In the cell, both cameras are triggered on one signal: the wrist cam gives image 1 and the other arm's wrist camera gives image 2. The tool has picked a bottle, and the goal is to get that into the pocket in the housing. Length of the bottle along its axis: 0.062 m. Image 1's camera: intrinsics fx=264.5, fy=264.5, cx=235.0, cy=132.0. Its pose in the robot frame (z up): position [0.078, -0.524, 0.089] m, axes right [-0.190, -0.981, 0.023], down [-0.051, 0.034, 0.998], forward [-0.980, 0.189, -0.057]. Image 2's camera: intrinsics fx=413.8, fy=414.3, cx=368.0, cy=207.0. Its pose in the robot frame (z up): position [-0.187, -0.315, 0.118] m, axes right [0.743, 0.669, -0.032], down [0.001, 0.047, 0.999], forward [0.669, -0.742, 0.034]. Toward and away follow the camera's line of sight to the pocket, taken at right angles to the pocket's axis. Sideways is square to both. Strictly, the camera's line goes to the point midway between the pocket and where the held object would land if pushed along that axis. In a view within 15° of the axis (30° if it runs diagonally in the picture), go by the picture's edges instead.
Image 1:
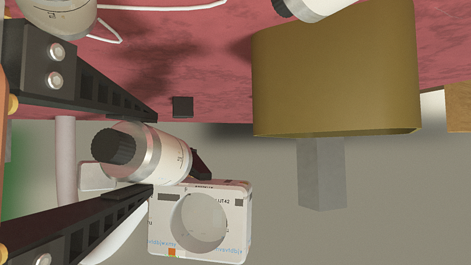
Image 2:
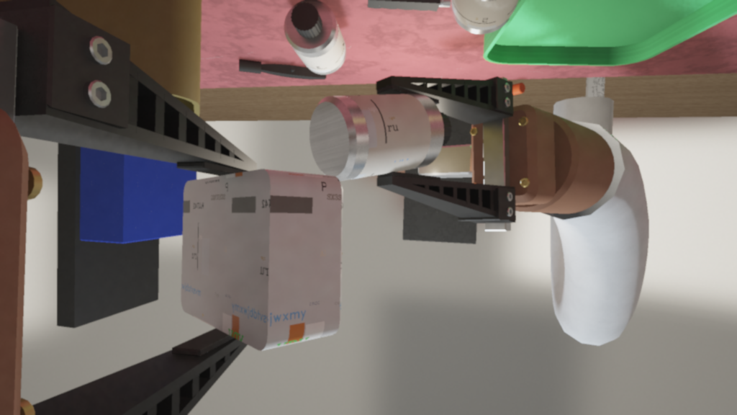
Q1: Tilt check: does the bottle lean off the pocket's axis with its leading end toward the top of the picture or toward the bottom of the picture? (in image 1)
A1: Down
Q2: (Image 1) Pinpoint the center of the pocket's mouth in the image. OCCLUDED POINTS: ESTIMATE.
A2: x=197, y=222
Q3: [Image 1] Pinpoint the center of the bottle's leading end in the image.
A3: x=171, y=161
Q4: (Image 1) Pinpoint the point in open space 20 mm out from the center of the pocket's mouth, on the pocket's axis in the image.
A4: x=187, y=232
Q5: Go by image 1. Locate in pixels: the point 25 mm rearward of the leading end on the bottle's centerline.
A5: x=150, y=156
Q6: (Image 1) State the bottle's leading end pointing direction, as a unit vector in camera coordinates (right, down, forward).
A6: [0.28, 0.23, 0.93]
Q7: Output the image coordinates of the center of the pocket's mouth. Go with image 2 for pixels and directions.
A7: x=284, y=248
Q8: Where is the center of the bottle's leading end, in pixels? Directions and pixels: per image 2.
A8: x=327, y=140
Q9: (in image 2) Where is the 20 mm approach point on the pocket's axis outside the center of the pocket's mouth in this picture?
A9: x=324, y=246
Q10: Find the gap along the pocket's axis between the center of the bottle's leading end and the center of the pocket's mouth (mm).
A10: 8
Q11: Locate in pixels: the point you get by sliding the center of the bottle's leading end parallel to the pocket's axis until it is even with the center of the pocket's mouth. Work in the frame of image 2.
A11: x=310, y=137
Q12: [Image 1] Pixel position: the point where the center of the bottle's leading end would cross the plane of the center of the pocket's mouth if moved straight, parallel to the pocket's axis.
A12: x=176, y=160
